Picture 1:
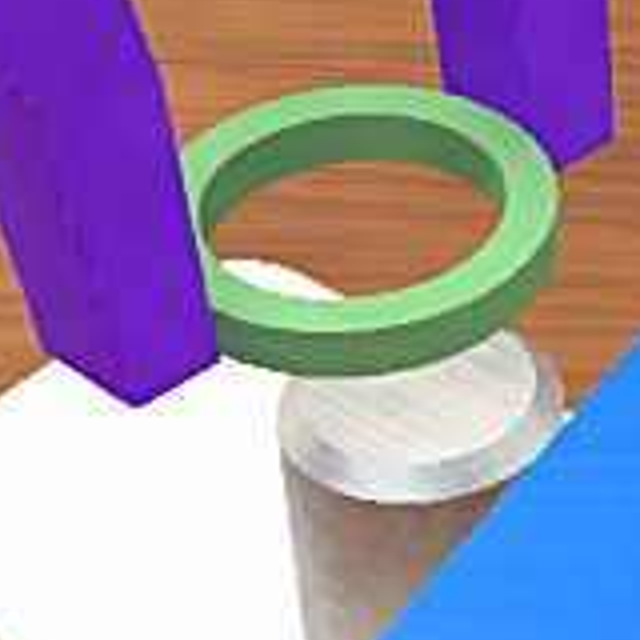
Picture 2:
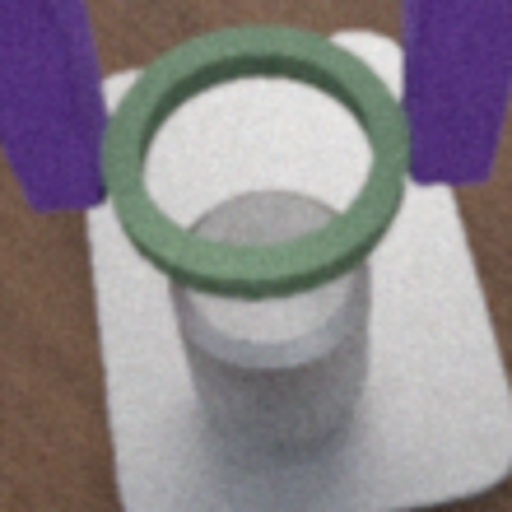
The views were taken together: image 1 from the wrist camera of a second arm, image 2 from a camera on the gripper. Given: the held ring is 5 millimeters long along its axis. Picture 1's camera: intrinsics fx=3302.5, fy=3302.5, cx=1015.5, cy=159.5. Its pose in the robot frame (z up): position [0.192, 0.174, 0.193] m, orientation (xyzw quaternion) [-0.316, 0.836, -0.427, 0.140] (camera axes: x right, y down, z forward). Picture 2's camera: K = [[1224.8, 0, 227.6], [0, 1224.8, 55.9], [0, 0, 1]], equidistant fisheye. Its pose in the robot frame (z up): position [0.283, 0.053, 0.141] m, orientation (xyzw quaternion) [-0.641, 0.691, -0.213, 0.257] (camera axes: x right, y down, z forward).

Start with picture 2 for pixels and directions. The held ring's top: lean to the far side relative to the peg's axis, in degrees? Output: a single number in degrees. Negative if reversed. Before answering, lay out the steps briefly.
If it were straight, the held ring would be seen about 34° from end-on
It's seen about 34° from end-on
Its top leans 34 - 34 = 0°
Answer: 0

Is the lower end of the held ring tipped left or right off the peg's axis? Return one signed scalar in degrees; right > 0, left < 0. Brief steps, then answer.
Lower end at [258, 169]
10 mm back along its center line: [251, 110]
If it were straight, that would be at [251, 110]
The difference has a component of 0.0 px left
At about 10.86 px/mm, that's 0.0 / 10.86 = 0.0 mm
Its top leans asin(0.0 / 10) = 0° that way
Answer: 0

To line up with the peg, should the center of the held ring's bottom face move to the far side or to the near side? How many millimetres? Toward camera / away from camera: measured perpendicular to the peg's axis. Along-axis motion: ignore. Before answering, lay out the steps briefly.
Picture 2: lower end at [258, 169], peg at [268, 266]
Picture 1: lower end at [358, 251], peg at [418, 385]
Let g be the gap along the axis, d the offset away from picture 2's camera, and s the offset to the right in picture 2
s ≈ 0.0 mm
In picture 2 it looks 9.6 mm out along the axis: 0.49 g + 0.87 d = 9.6
In picture 1 it looks 10.3 mm out along the axis: 0.76 g + 0.5 d + 0.41 s = 10.3
Solving: g = 10.0 mm, d = 5.4 mm
Answer: near side, 5.4 mm

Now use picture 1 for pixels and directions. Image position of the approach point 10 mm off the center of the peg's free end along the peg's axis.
[408, 281]

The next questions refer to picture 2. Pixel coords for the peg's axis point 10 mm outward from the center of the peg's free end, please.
[262, 216]

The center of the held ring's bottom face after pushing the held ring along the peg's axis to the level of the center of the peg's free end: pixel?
[263, 221]

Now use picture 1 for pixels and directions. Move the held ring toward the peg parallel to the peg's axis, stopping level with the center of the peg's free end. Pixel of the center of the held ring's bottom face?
[369, 355]
